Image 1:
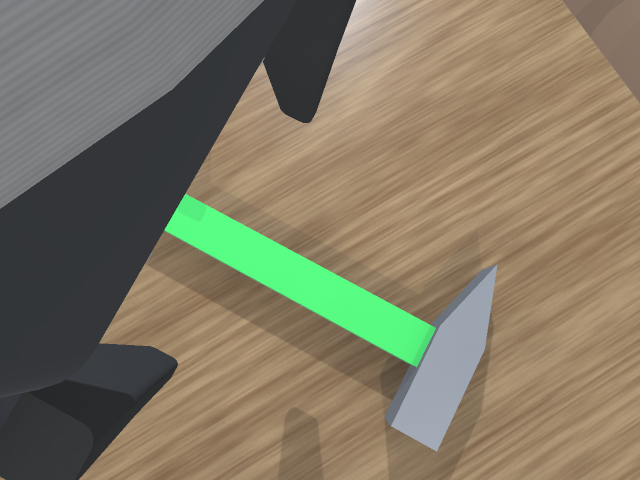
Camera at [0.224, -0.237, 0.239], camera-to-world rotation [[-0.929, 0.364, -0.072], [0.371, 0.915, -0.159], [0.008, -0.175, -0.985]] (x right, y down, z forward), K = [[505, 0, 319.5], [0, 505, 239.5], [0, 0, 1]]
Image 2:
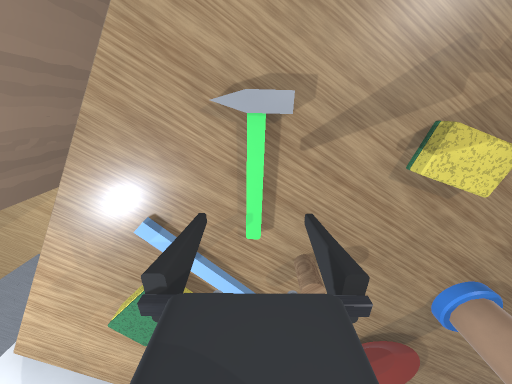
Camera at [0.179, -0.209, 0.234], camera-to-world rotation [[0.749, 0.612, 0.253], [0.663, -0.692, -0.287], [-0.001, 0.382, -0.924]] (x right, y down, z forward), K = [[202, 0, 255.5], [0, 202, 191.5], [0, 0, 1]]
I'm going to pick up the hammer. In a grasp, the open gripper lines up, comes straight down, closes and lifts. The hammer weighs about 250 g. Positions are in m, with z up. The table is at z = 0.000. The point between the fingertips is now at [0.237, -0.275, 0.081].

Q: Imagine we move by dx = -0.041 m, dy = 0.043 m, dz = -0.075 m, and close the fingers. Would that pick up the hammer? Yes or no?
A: Yes

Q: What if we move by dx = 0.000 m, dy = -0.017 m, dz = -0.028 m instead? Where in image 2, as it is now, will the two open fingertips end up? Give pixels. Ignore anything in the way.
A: [202, 215] and [286, 215]

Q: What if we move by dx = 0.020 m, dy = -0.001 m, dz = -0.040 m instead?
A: [229, 210] and [308, 211]

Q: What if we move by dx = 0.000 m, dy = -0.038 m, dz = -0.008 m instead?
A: [185, 239] and [273, 240]

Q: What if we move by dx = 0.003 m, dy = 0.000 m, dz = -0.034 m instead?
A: [216, 202] and [298, 203]

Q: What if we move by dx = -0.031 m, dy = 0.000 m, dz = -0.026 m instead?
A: [186, 185] and [275, 185]

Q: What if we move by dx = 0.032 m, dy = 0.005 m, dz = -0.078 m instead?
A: [243, 198] and [310, 199]

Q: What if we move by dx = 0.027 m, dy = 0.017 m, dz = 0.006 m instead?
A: [243, 226] and [343, 227]

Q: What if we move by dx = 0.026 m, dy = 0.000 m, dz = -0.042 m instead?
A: [234, 212] and [312, 212]
